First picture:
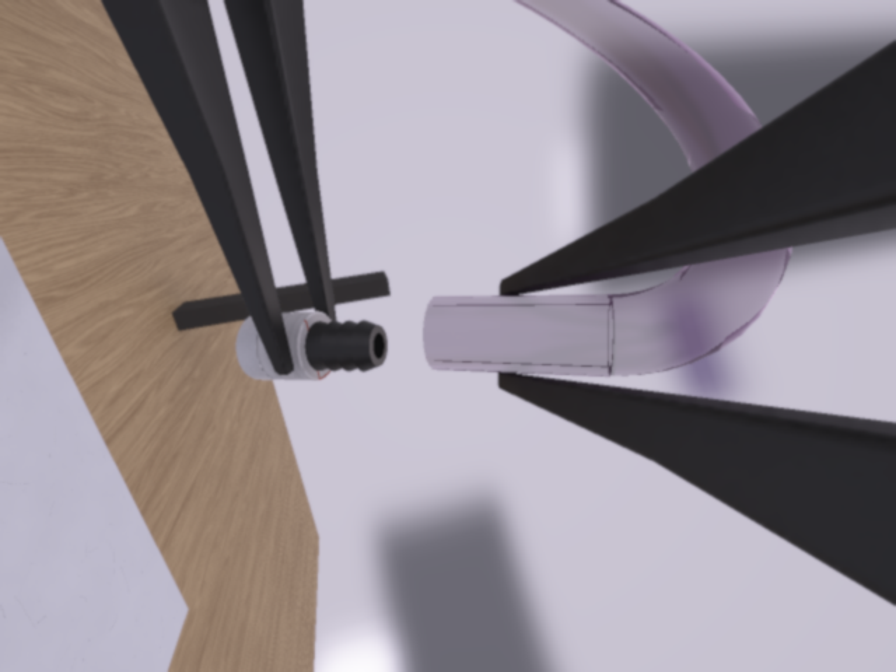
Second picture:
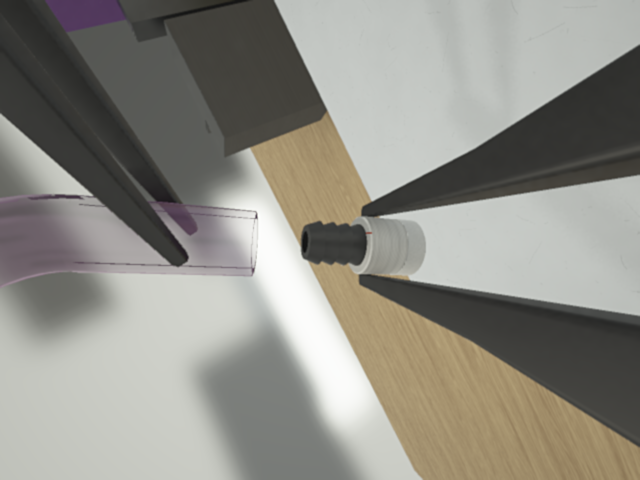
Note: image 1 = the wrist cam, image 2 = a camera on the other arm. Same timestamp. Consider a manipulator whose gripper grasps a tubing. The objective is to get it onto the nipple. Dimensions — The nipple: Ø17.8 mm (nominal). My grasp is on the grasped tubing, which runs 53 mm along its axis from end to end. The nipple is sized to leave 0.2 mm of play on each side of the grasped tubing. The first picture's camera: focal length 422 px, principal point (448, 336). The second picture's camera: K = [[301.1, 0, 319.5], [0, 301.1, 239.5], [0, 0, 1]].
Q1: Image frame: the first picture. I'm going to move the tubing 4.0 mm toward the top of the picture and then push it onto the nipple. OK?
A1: Not yet. That move goes the wrong way. Shift the tubing 4.0 mm toward the bottom of the picture. Then push it straight on.
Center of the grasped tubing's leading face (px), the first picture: (435, 333)
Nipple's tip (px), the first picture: (379, 345)
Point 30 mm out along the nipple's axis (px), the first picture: (465, 345)
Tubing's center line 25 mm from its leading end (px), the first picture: (513, 334)
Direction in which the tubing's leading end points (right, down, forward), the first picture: [-0.96, -0.02, 0.29]
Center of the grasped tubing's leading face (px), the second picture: (254, 243)
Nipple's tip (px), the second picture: (305, 242)
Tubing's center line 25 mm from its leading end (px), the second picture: (178, 239)
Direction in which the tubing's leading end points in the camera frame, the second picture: [0.95, 0.06, 0.30]
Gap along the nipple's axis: 20.0 mm
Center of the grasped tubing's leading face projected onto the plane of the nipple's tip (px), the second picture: (307, 246)
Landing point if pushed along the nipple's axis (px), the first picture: (379, 333)

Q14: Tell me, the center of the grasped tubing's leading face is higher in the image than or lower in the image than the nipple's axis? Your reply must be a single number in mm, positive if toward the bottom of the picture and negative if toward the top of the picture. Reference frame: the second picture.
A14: +1.5

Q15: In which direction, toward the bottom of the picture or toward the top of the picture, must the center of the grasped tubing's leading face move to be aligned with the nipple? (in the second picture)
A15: Up

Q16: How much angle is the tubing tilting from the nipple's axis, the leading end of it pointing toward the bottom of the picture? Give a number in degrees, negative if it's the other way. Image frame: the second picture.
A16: 0
